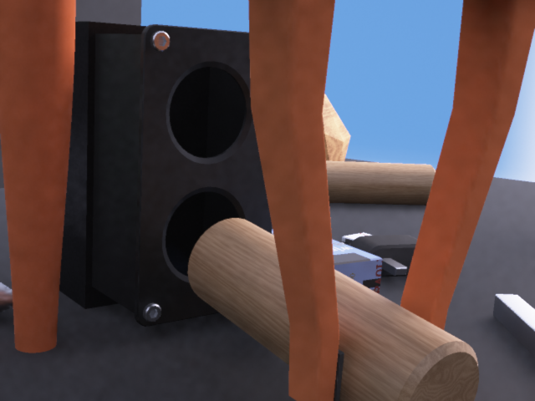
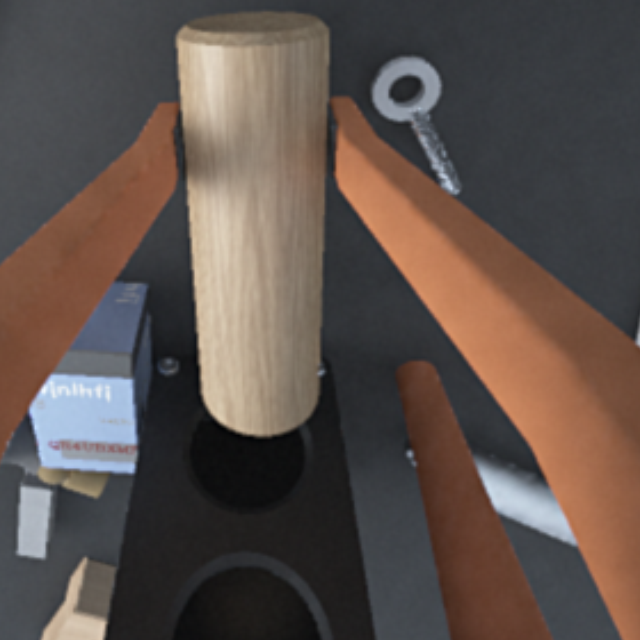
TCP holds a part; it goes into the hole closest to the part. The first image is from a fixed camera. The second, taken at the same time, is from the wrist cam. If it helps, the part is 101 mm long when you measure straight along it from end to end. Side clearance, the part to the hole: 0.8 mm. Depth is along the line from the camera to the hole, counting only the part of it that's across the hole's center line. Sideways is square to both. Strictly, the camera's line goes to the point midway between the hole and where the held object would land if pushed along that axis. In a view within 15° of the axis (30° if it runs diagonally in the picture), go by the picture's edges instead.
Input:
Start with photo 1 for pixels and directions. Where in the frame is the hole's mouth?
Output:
(205, 235)
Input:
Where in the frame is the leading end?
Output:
(223, 258)
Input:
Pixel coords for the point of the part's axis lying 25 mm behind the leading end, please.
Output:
(265, 286)
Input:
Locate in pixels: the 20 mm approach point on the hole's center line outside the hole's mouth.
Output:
(236, 248)
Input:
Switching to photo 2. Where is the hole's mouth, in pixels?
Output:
(247, 445)
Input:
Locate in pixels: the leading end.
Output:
(260, 391)
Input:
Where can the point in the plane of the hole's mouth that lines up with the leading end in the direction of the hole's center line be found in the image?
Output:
(261, 432)
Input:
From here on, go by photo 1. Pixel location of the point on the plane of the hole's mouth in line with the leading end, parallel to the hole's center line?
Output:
(196, 246)
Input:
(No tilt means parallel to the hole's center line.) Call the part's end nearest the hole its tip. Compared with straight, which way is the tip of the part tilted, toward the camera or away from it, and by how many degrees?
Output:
Toward the camera, 3°
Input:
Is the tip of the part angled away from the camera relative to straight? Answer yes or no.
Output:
no
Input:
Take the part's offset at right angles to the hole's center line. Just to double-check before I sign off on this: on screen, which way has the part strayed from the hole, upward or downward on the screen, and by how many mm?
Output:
Downward, 5.1 mm
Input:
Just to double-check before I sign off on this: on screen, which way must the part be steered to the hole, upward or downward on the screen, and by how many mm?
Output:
Upward, 5.1 mm
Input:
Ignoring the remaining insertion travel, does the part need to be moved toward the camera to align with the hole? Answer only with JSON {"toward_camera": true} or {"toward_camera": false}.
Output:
{"toward_camera": false}
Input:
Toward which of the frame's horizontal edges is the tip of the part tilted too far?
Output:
Toward the top edge
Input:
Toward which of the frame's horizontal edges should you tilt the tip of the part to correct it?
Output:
Toward the bottom edge
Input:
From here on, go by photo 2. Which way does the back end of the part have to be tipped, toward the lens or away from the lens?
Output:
Toward the lens
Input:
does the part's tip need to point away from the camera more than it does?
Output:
yes
